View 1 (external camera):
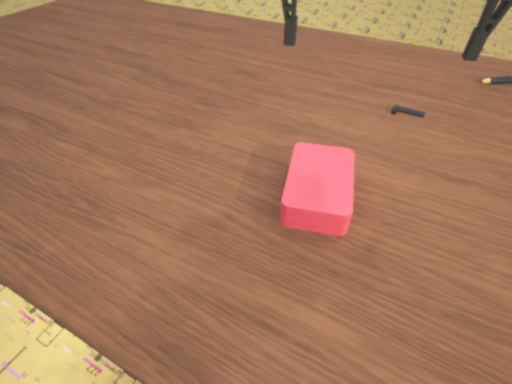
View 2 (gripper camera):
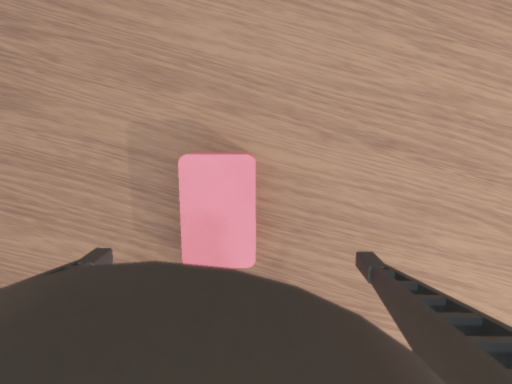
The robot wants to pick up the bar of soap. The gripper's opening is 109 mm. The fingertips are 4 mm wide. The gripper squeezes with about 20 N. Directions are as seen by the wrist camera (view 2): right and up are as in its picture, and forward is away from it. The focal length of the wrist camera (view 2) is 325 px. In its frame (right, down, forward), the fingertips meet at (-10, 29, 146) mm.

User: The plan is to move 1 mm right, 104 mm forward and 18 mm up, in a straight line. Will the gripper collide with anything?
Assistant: No.

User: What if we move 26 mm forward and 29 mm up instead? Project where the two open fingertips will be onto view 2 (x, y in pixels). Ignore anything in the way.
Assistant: (134, 192) and (340, 194)

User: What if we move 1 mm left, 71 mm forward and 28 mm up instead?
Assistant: (157, 193) and (320, 195)

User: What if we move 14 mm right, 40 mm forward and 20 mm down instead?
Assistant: (167, 275) and (357, 278)

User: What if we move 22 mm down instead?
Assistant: (113, 304) and (355, 308)
